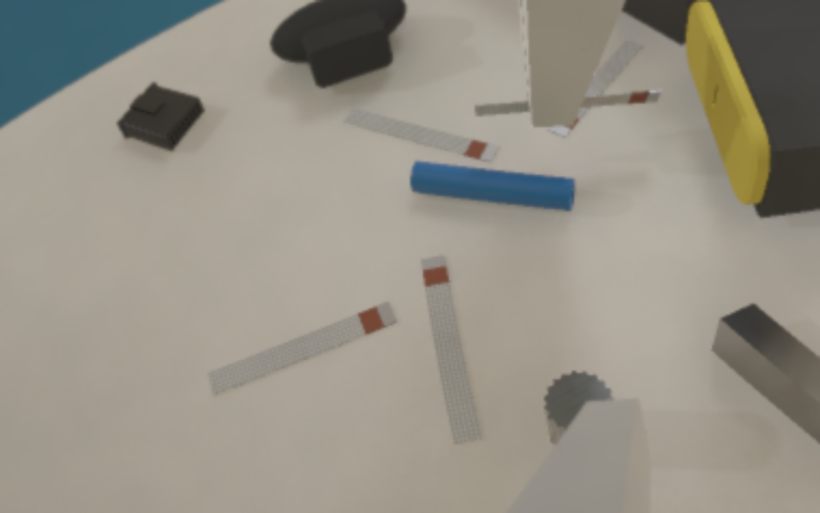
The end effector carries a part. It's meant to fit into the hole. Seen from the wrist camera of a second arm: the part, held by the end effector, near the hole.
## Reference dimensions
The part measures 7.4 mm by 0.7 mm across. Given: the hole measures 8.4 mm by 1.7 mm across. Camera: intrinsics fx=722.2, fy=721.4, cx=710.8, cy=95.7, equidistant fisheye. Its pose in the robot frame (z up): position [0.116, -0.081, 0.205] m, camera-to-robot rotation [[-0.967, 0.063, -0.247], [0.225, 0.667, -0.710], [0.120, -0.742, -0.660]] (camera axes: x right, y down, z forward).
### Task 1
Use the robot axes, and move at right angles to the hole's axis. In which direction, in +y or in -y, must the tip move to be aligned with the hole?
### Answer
+y

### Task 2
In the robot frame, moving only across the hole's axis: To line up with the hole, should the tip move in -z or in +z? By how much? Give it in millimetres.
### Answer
0 mm

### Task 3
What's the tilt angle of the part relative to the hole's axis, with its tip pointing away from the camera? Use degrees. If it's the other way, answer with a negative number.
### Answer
5

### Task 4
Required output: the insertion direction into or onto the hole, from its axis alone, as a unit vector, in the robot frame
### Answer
[-1.00, -0.03, 0.00]

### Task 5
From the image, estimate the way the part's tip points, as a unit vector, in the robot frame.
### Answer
[-0.99, -0.09, -0.06]

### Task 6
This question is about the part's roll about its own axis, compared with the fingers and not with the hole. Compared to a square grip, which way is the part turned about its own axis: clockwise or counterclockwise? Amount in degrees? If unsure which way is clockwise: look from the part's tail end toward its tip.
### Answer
Can't tell exactly from this view: probably between 49° clockwise and 5° clockwise. A closer look or another angle would help.

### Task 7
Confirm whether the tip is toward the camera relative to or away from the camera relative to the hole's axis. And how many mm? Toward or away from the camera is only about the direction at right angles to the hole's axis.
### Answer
Can't tell exactly from this view: probably between 6 mm toward and 5 mm away. A closer look or another angle would help.

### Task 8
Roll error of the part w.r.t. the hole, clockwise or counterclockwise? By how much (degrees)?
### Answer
Hard to tell from this view: somewhere between 40° clockwise and 4° counterclockwise. A closer look or another angle would help.
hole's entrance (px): (715, 95)
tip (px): (659, 95)
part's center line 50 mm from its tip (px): (504, 108)
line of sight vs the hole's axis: 74°
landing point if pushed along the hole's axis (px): (712, 91)
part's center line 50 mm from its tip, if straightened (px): (504, 108)
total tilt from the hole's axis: 5°
